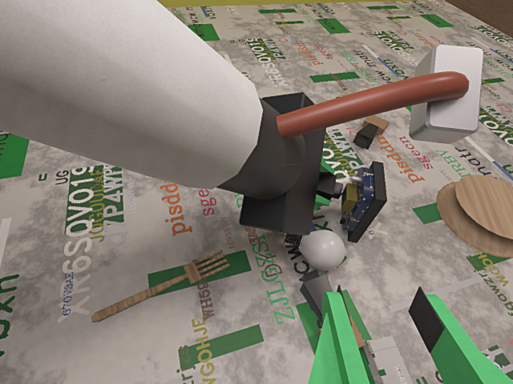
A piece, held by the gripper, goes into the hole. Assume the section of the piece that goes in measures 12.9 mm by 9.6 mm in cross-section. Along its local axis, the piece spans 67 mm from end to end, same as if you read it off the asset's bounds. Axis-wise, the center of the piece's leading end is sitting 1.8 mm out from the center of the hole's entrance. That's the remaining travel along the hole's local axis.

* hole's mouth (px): (344, 196)
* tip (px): (340, 191)
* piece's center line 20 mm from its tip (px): (321, 186)
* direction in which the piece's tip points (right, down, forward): [0.96, 0.26, -0.10]
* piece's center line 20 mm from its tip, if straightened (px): (320, 187)
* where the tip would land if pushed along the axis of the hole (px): (342, 192)
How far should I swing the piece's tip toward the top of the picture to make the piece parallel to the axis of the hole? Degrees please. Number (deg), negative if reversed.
3.0
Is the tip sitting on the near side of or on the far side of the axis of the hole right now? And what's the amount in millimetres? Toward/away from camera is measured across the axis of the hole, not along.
Can't tell exactly from this view: somewhere between 6.0 mm to the far side and 23.0 mm to the far side. A closer look or another angle would help.
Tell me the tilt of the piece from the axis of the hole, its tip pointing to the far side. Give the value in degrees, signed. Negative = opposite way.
-2.4
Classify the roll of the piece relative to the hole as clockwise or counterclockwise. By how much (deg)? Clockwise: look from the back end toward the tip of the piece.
Hard to tell from this view: probably between 21.0 degrees clockwise and 15.0 degrees counterclockwise. A closer look or another angle would help.
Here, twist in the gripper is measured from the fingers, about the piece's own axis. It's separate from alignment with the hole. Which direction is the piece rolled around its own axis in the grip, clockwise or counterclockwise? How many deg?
Hard to tell from this view: probably between 17.0 degrees counterclockwise and 53.0 degrees counterclockwise. A closer look or another angle would help.
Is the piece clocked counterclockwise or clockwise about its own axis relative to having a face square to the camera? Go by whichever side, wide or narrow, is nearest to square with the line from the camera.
counterclockwise
